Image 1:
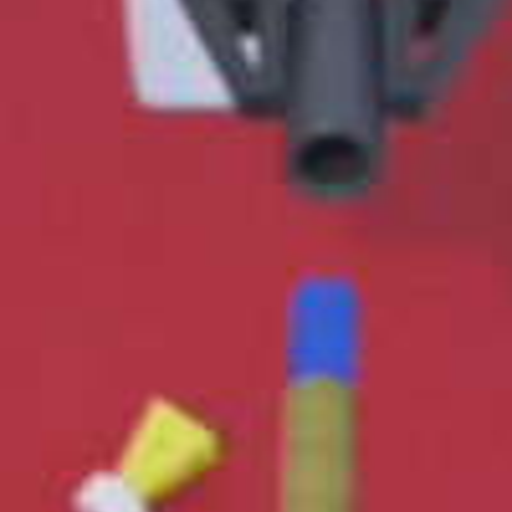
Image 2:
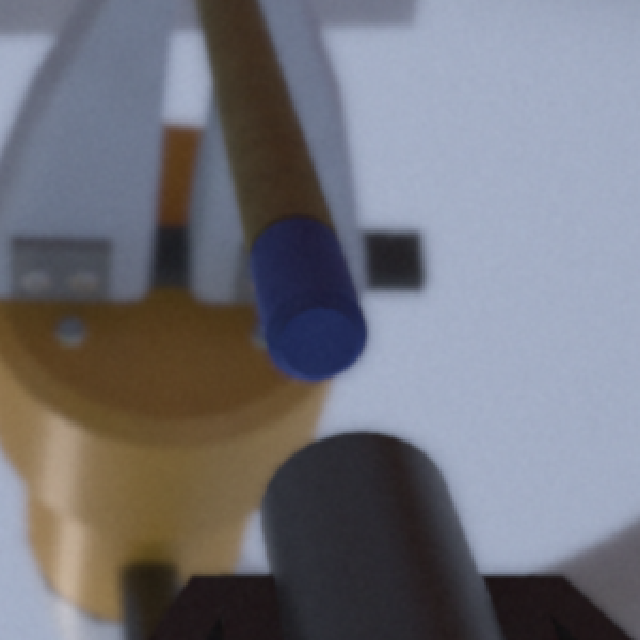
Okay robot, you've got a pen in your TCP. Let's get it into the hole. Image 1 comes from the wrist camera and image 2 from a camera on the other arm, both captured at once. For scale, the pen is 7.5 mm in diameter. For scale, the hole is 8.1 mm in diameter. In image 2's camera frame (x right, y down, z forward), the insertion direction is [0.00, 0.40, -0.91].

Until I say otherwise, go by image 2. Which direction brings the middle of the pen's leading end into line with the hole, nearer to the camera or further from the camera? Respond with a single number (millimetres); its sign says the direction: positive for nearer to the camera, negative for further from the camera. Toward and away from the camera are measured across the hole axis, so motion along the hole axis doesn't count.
-4.1
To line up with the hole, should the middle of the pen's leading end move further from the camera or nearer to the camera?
further
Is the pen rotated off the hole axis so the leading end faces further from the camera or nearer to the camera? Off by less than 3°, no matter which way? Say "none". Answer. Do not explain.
none
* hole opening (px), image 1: (330, 167)
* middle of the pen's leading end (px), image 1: (321, 292)
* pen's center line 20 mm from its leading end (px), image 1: (317, 437)
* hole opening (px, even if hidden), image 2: (354, 509)
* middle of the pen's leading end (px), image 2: (318, 342)
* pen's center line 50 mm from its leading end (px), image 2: (253, 101)
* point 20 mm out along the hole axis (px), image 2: (314, 360)
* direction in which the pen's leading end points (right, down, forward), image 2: [0.00, 0.41, -0.91]
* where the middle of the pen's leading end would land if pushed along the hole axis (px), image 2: (349, 454)
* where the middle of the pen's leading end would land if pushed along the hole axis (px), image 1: (324, 193)
